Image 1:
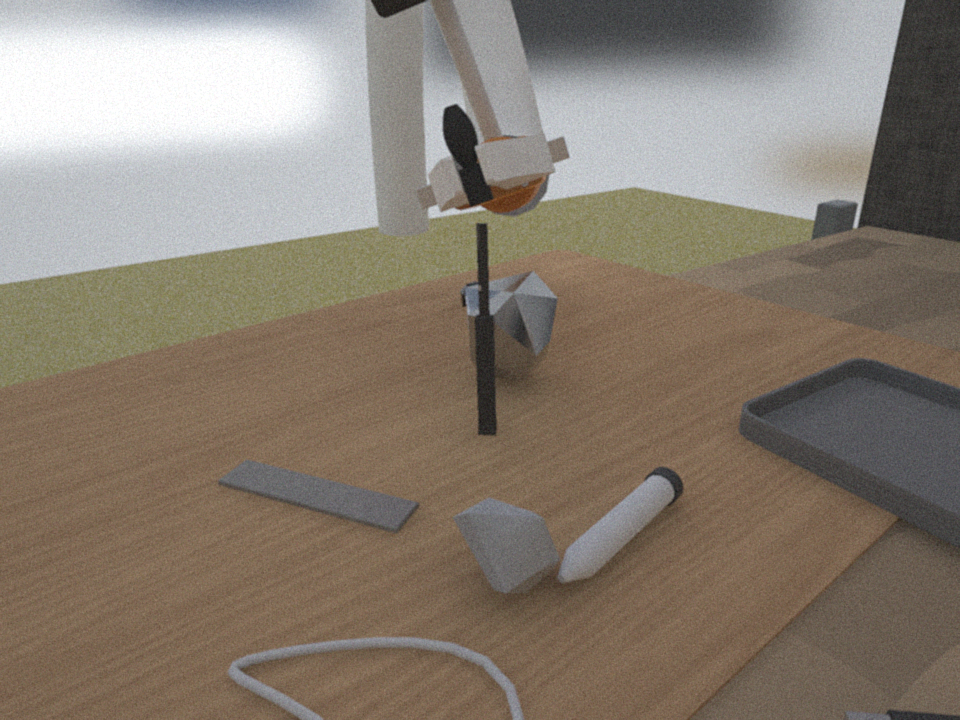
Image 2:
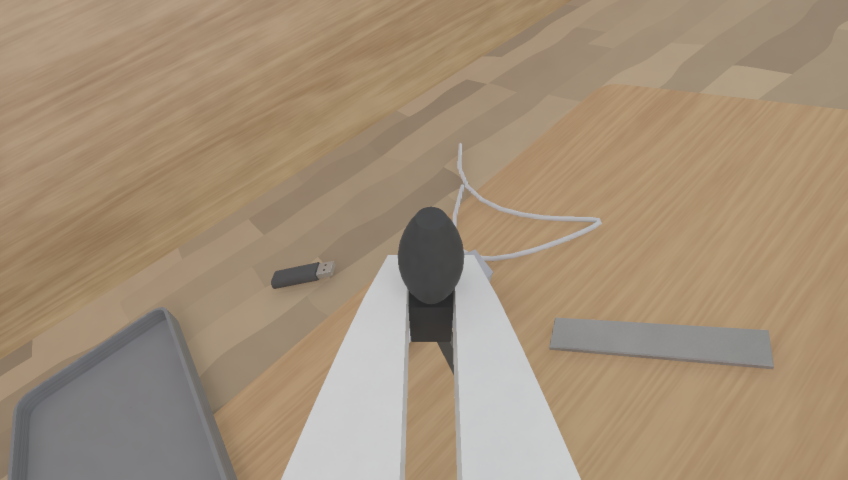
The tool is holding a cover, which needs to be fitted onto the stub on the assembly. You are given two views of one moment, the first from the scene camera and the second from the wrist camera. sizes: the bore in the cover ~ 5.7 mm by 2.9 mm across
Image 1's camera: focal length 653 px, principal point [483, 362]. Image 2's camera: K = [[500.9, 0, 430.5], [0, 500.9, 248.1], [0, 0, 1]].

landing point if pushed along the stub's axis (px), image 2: [439, 345]
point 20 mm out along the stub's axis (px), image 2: [417, 279]
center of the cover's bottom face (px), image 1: [482, 203]
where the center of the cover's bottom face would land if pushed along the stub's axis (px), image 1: [482, 219]
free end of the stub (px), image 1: [481, 223]
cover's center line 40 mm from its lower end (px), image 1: [454, 119]
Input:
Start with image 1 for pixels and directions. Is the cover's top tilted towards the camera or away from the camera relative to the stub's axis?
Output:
away
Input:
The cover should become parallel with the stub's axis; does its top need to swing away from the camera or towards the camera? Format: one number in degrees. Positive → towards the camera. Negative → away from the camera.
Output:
12
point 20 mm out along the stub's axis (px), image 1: [480, 180]
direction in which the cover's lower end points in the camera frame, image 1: [0.32, 0.92, 0.21]
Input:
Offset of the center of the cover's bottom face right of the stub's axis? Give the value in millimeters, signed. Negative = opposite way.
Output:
0
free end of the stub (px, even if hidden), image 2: [438, 324]
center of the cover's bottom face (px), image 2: [430, 328]
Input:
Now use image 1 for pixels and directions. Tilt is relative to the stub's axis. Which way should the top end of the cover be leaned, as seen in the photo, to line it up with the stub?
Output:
Right
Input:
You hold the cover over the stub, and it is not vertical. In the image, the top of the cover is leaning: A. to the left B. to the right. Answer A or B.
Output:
A
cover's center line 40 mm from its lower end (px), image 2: [430, 236]
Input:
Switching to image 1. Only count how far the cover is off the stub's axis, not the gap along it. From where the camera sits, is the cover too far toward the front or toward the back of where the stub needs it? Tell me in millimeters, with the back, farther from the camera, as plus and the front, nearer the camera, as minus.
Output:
+8 mm
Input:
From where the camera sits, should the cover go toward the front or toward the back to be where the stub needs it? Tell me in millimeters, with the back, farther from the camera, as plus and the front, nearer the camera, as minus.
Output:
-8 mm
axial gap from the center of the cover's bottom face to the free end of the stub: 8 mm
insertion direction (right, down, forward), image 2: [0.31, 0.72, 0.62]
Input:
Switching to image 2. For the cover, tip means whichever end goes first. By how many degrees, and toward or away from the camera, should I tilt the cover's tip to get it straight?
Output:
16 degrees, toward the camera.
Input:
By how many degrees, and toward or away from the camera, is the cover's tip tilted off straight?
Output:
16 degrees, away from the camera.
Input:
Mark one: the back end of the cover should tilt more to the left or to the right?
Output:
left
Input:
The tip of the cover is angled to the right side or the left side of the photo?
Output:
It is angled to the left side.
